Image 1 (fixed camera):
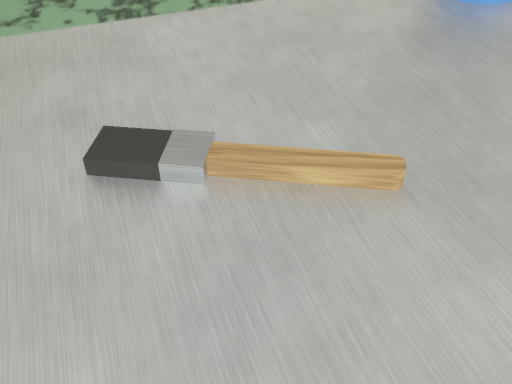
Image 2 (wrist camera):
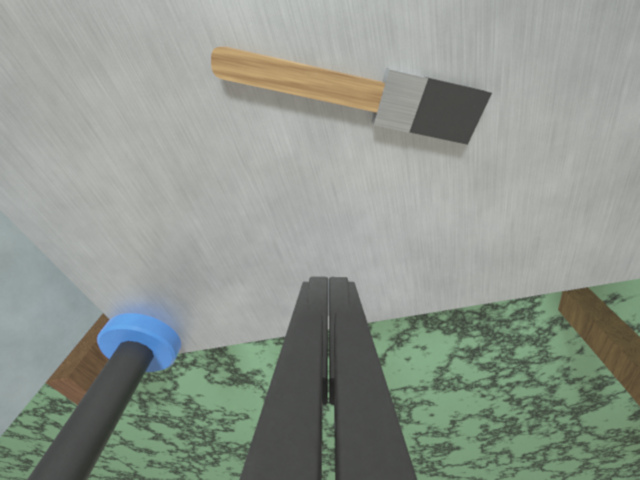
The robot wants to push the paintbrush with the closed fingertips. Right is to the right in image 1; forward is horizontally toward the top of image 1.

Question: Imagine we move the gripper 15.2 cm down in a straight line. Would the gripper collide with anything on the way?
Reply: No
